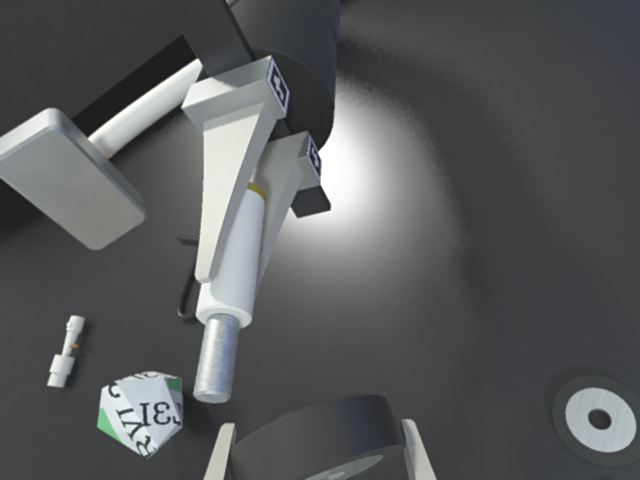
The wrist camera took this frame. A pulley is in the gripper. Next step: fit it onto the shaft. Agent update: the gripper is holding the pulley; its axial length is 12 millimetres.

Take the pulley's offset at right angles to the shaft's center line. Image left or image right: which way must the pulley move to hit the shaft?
Image left
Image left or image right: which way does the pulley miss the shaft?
Image right
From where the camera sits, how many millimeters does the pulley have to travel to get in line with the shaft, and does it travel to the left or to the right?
26.2 mm, to the left
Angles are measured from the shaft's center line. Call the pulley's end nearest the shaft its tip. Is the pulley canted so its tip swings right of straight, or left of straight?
Left
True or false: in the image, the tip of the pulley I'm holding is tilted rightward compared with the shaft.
False
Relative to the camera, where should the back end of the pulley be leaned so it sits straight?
Away from the camera
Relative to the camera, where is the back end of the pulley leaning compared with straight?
Toward the camera
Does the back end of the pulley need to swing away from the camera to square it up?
Yes
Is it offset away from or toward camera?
Toward
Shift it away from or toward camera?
Away
